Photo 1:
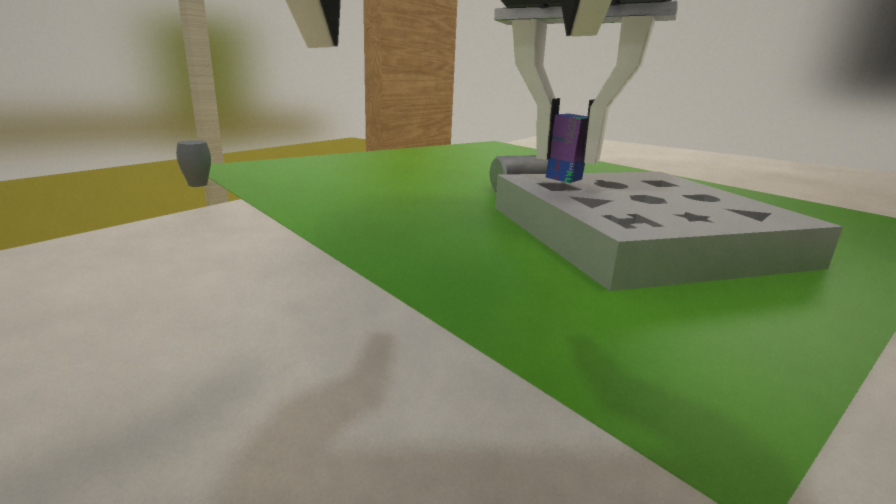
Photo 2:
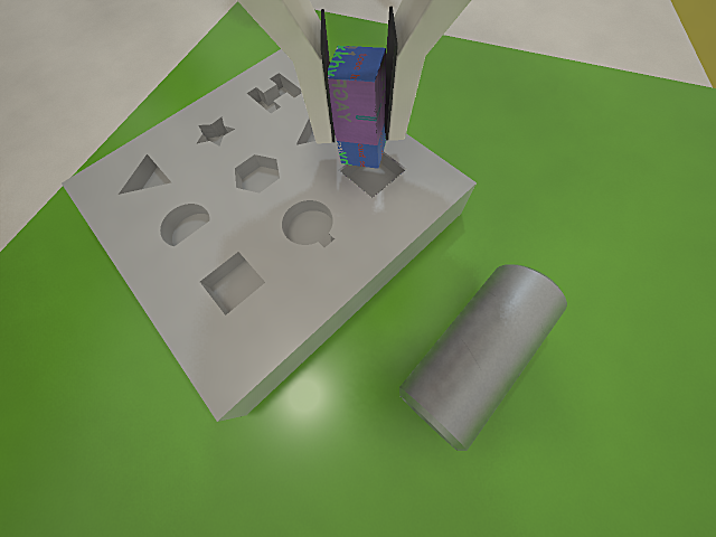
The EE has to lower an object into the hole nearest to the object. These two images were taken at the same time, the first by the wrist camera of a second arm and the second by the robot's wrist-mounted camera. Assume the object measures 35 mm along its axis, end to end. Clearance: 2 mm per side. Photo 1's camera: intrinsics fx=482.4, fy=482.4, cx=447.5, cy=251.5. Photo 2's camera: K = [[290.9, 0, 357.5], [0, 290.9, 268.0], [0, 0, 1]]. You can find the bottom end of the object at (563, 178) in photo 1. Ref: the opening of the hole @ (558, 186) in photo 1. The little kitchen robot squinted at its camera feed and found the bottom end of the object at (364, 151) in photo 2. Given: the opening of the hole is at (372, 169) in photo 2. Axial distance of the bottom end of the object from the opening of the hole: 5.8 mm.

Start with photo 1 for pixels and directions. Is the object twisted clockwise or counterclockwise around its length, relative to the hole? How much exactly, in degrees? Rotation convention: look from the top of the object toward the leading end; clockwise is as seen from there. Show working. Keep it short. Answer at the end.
Across its leading end, its midline runs from (552, 175) to (575, 181)
Matched to the hole, that would run from (557, 175) to (570, 182)
So it's rolled about 32° counterclockwise
So: counterclockwise, 32 degrees
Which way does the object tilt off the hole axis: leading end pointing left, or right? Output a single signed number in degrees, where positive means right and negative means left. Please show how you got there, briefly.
Leading end at (563, 178)
30 mm back along its center line: (573, 125)
If it were straight, that would be at (570, 125)
The difference has a component of 2.3 px right
At about 1.85 px/mm, that's 2.3 / 1.85 = 1.2 mm
Its top leans asin(1.2 / 30) = 2° that way, so its leading end points left
So: -2
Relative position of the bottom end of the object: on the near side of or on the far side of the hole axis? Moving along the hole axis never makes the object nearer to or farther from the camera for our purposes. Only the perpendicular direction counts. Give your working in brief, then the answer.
Photo 1: leading end at (563, 178), hole at (558, 186)
Photo 2: leading end at (364, 151), hole at (372, 169)
Let g be the gap along the axis, d the offset away from photo 1's camera, and s the offset to the right in photo 1
s ≈ 2.3 mm
In photo 1 it looks 4.7 mm out along the axis: 0.98 g + 0.21 d = 4.7
In photo 2 it looks 7.0 mm out along the axis: 0.65 g - 0.74 d - 0.17 s = 7.0
Solving: g = 5.8 mm, d = -4.9 mm
So: near side
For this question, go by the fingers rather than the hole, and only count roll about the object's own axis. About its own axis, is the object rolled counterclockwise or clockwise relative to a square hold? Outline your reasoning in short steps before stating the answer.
Across its leading end, its midline runs from (552, 175) to (575, 181)
Square in the fingers, that would run from (550, 176) to (577, 180)
So it's rolled about 16° clockwise
So: clockwise
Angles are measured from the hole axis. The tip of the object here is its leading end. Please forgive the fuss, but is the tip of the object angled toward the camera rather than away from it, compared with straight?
No
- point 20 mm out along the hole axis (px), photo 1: (563, 152)
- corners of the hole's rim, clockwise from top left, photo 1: (536, 183), (565, 182), (582, 189), (552, 190)
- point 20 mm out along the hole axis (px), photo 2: (372, 131)
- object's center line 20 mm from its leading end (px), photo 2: (359, 108)
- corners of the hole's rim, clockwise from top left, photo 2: (340, 170), (372, 144), (405, 169), (372, 196)
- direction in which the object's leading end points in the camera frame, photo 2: [0.10, 0.39, 0.91]
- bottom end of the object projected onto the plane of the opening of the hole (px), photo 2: (364, 162)
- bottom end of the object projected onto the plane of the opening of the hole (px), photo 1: (562, 188)
